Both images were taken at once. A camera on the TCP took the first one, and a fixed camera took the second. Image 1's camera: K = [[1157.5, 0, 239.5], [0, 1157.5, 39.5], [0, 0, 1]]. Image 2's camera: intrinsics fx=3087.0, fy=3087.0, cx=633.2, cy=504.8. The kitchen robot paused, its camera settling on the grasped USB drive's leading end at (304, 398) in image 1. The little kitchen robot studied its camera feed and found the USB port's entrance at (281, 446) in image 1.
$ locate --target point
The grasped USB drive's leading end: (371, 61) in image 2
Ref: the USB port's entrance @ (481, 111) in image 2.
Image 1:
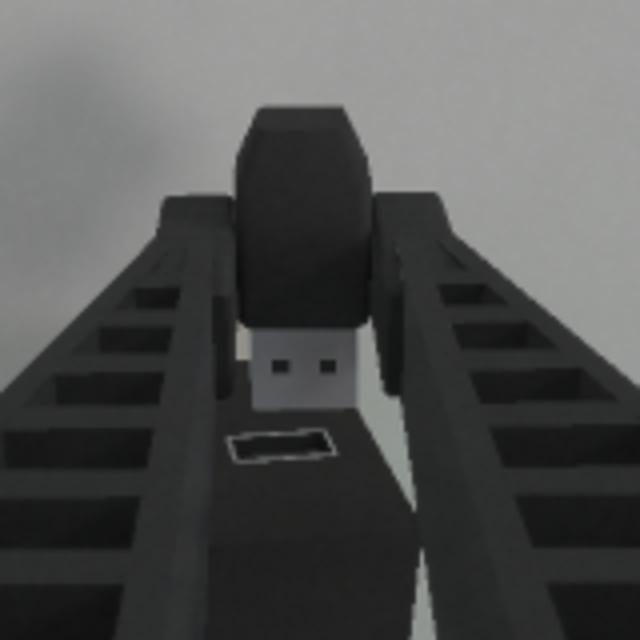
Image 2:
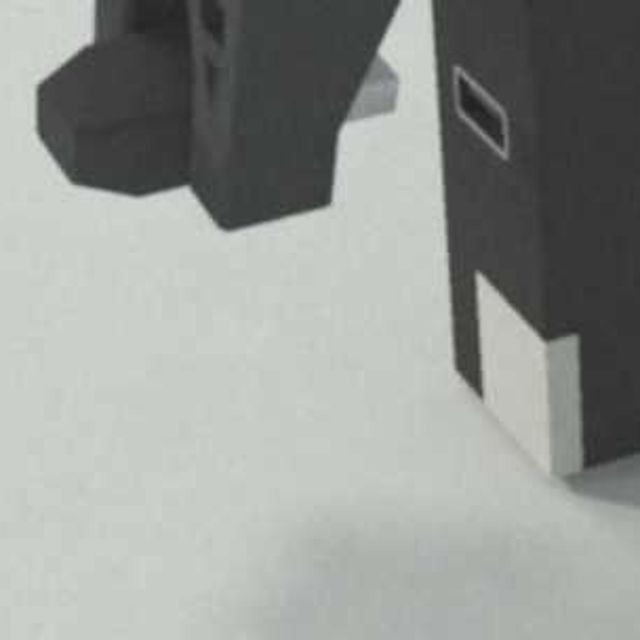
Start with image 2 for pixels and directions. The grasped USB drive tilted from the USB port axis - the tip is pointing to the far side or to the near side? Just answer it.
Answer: far side
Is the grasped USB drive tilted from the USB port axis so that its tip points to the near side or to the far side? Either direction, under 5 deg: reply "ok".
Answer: far side
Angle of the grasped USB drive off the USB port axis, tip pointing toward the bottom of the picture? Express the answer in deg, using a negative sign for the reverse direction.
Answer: 0.0
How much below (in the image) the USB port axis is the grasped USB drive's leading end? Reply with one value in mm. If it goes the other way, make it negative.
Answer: -7.7
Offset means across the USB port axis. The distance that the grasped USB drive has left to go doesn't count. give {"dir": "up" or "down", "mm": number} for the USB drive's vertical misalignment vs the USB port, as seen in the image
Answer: {"dir": "up", "mm": 7.7}
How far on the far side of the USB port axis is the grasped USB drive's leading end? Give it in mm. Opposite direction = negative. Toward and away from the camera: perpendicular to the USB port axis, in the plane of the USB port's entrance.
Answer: -4.6
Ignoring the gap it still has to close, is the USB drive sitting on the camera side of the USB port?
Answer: Yes
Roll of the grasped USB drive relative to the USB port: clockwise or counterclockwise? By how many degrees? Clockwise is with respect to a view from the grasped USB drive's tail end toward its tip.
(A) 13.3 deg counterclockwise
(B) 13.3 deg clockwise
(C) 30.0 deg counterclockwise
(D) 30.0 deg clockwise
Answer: B
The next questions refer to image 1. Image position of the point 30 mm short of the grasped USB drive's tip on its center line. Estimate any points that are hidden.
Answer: (301, 159)
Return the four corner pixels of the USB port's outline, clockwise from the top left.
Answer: (229, 438), (323, 432), (333, 453), (237, 460)
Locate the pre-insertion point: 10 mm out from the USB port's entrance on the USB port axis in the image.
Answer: (287, 374)
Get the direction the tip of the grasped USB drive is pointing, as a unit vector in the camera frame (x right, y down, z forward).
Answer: [0.02, 0.95, 0.31]
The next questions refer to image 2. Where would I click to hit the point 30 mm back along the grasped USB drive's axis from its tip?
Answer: (101, 124)
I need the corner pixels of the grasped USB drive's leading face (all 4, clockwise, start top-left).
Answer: (346, 11), (400, 77), (396, 112), (342, 46)
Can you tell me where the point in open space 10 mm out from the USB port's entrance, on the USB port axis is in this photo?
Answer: (394, 133)
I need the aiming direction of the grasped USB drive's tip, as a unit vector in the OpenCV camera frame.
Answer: [0.85, -0.27, 0.46]
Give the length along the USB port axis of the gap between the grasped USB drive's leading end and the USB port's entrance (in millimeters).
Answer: 12.1 mm
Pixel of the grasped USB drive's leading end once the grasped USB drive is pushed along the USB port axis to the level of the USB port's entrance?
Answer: (478, 36)
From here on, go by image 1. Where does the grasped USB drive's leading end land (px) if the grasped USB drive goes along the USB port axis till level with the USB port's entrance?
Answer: (296, 490)
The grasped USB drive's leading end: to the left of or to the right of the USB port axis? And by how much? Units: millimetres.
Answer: right, 2.2 mm
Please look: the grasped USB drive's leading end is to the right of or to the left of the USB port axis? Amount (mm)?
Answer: right, 2.2 mm
